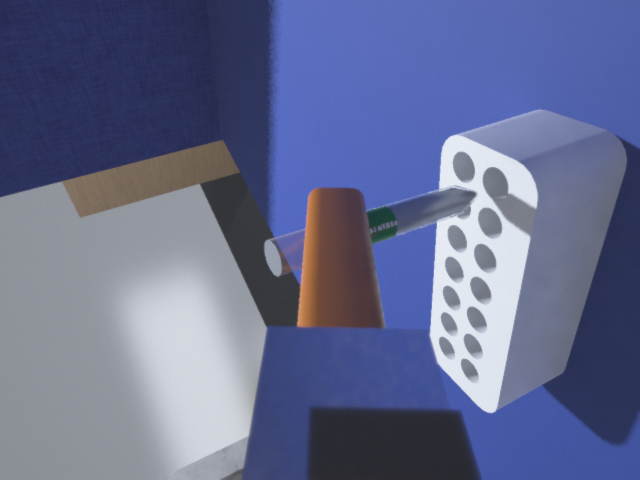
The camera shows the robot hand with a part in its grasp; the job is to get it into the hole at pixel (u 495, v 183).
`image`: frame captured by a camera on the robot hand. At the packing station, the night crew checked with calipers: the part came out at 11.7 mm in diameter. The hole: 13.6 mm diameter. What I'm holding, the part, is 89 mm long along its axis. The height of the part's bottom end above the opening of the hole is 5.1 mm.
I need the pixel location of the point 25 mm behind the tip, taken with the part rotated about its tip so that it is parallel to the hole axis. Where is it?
[423, 212]
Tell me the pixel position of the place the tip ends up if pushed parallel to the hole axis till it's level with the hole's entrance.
[485, 190]
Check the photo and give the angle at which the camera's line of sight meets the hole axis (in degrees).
50
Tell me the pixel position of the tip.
[475, 194]
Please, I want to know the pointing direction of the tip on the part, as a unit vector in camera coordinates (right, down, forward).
[0.85, -0.27, 0.46]
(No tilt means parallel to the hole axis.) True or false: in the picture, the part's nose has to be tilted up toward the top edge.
True
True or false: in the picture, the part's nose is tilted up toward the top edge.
False
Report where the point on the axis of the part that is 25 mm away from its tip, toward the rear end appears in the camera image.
[428, 208]
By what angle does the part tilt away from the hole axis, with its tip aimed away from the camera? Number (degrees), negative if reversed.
8
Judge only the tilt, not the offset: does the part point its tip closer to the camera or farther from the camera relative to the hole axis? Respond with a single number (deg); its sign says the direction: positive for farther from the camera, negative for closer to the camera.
8
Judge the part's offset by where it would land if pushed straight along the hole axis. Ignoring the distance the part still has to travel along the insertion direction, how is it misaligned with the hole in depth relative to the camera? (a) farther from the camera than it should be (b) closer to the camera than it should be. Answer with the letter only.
a
